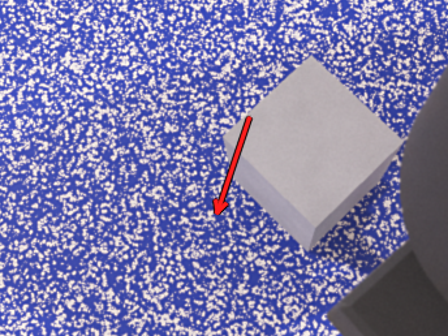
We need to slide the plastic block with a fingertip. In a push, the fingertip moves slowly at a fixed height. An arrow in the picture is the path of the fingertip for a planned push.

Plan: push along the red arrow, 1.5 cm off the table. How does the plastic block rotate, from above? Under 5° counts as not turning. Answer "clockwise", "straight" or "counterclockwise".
counterclockwise
